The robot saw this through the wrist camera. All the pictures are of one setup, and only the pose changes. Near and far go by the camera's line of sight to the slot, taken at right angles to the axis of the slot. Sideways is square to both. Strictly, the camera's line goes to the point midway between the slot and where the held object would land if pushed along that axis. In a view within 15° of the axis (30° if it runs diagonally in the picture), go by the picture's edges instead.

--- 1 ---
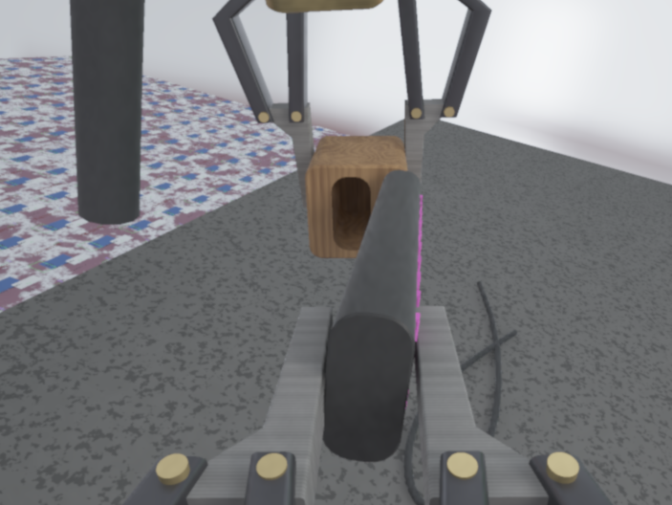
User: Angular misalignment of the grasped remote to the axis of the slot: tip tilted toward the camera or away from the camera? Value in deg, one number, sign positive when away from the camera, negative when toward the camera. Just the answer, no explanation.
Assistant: 6
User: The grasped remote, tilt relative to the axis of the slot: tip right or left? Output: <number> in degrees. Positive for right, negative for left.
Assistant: 5
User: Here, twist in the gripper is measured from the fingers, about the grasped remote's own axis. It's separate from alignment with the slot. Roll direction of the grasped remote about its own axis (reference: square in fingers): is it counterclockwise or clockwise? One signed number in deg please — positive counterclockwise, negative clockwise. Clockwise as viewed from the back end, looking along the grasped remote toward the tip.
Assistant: -7
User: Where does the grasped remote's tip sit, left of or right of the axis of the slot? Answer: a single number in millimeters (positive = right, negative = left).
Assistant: 20
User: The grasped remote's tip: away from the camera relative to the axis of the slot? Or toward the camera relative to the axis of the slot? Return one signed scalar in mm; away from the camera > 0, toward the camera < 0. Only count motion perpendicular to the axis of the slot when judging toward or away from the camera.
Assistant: -5
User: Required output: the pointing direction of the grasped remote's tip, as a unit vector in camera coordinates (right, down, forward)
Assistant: [0.07, -0.36, 0.93]

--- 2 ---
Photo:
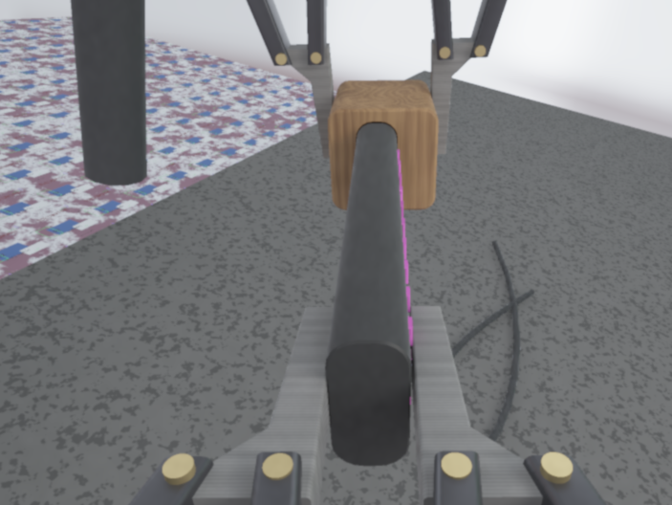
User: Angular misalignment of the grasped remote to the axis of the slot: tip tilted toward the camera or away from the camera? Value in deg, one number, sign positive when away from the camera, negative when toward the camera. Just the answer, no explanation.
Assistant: 0
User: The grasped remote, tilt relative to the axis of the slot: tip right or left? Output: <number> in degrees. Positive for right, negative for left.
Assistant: 0
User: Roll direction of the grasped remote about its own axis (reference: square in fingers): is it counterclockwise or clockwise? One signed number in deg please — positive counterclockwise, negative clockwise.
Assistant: 0
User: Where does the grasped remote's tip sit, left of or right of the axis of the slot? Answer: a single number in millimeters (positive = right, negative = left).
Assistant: 0
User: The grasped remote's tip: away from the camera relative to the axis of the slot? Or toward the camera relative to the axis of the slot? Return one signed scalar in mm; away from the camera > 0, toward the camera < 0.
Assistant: 0
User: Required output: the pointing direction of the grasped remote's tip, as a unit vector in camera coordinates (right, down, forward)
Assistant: [0.00, -0.51, 0.86]

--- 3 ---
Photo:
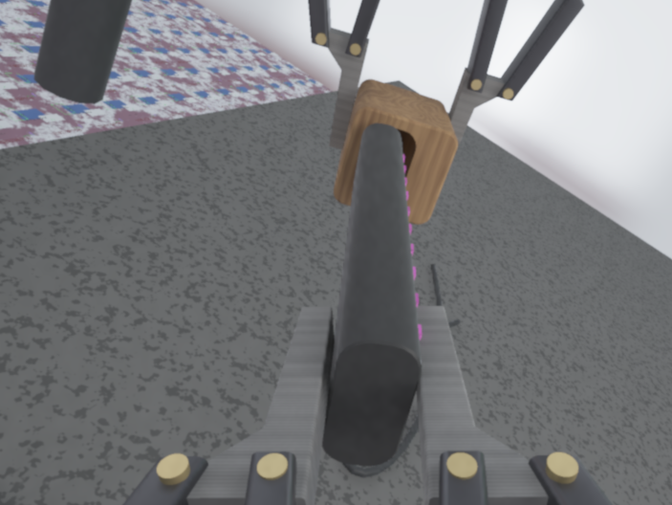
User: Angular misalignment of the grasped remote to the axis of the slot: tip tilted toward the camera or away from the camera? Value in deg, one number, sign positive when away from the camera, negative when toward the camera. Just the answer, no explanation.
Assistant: 0
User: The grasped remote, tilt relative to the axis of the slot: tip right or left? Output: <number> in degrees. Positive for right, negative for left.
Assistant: 0
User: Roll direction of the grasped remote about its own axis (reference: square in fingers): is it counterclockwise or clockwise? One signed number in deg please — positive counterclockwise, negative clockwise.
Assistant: -12
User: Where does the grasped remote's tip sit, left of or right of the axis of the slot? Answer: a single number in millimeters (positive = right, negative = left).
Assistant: -5
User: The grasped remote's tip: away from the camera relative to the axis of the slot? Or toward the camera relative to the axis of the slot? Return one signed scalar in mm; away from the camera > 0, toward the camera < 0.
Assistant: -3
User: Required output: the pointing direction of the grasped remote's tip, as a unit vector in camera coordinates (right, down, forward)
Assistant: [0.00, -0.51, 0.86]

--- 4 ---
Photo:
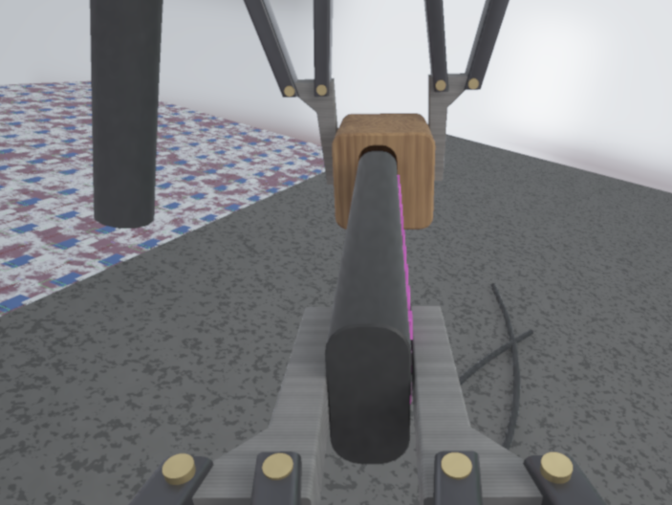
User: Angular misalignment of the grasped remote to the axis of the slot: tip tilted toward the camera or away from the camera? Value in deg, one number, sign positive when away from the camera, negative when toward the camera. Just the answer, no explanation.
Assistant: 0
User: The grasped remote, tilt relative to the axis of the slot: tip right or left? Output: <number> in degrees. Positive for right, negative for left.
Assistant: 0
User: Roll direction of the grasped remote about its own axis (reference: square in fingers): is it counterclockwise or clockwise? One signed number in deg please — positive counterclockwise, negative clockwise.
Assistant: 0
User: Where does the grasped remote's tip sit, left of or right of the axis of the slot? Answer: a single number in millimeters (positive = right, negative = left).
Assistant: 0
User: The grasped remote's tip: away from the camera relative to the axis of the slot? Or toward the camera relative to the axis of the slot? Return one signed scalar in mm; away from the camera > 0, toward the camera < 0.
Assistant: 0
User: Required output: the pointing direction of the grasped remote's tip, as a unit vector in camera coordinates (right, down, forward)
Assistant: [0.01, -0.42, 0.91]

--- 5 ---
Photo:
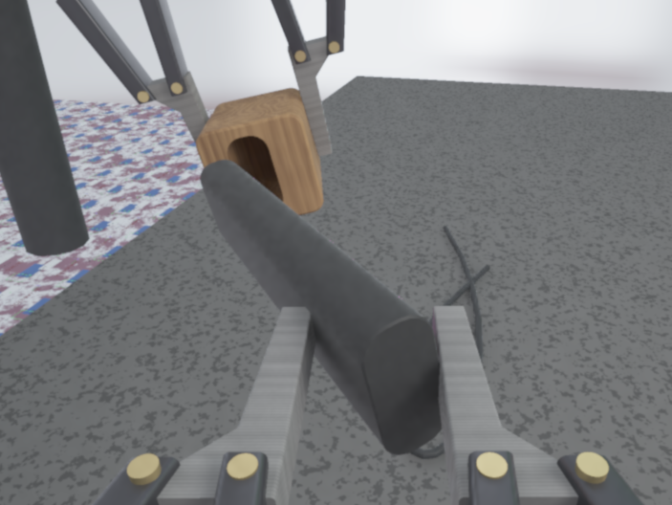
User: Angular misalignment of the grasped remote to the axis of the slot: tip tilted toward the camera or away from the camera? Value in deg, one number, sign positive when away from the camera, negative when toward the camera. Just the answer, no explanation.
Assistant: 12
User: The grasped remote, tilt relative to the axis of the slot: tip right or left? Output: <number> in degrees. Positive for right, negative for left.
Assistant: -18
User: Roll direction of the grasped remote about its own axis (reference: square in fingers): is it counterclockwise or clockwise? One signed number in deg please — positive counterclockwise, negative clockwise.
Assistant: 12
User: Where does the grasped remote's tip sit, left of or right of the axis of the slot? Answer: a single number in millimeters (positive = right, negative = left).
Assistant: -8
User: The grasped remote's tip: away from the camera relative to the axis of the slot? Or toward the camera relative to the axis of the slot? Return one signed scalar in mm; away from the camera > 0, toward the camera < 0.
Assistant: 8
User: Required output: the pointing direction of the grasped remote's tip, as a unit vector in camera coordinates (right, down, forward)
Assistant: [-0.48, -0.37, 0.80]

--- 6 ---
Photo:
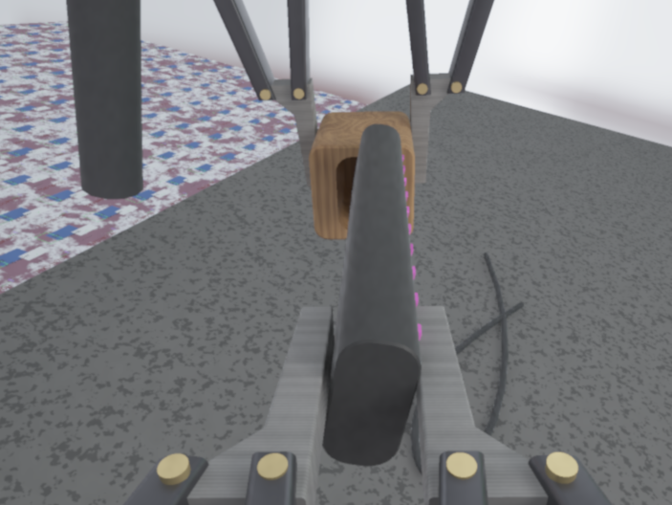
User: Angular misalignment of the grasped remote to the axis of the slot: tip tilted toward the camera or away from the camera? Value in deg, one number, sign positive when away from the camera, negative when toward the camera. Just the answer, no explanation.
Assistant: 0
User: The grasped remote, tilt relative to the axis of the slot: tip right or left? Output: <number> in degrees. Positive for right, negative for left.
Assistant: 0
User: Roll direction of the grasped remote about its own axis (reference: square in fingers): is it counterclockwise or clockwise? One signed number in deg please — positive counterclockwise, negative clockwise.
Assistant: -11
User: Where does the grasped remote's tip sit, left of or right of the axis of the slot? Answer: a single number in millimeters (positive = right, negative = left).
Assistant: 7
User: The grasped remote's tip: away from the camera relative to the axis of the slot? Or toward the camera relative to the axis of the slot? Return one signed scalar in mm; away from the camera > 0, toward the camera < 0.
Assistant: -16
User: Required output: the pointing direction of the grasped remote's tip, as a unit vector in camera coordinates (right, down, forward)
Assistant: [0.00, -0.51, 0.86]

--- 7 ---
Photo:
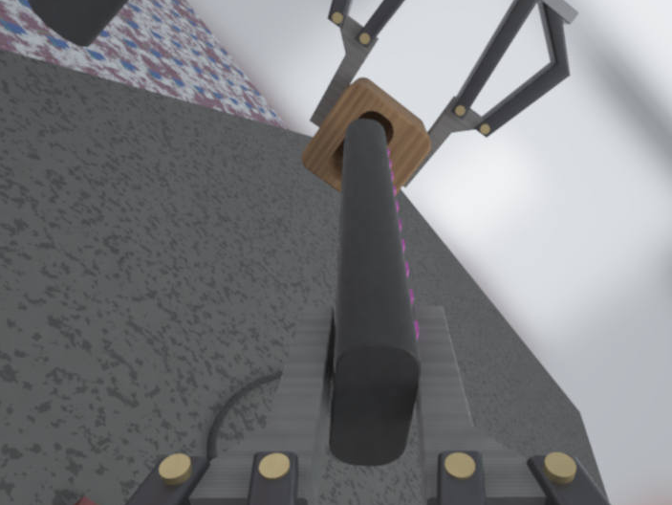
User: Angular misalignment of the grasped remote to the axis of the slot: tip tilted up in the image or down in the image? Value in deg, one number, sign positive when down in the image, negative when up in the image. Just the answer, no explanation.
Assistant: -10
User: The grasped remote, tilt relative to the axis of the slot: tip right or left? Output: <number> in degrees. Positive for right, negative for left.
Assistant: -4
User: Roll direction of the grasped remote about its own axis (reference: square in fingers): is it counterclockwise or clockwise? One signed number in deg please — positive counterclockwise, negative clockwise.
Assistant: -7
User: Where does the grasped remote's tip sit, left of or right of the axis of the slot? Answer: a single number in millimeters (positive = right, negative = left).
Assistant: 2
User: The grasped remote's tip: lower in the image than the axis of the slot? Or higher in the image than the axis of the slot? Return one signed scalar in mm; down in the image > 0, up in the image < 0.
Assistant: 2
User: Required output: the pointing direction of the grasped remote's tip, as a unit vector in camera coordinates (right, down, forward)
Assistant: [-0.04, -0.53, 0.85]

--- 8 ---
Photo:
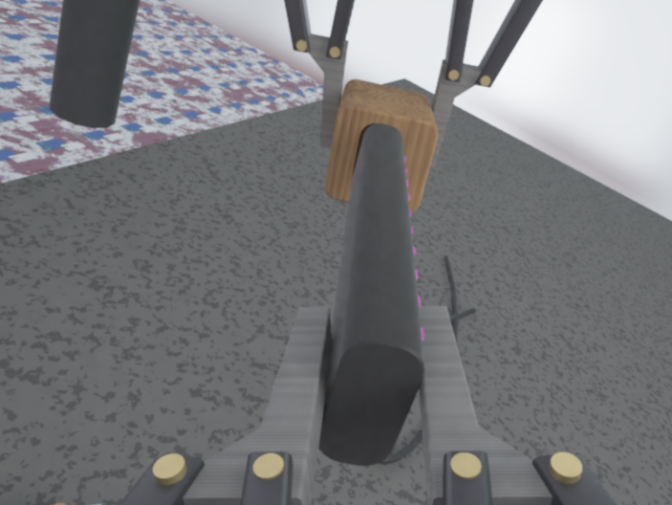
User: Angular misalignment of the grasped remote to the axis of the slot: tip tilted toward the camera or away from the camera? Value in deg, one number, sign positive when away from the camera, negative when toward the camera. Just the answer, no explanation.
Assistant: 0
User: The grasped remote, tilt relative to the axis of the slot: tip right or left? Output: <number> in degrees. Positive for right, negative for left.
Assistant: 0
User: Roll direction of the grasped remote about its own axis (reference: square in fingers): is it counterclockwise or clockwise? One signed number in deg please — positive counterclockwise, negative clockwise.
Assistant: -16
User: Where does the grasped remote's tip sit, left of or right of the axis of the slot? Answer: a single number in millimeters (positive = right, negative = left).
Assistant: 1
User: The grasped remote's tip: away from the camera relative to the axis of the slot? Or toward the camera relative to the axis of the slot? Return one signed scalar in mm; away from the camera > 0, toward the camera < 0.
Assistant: -5
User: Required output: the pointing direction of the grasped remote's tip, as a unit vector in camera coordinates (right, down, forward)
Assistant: [0.00, -0.51, 0.86]
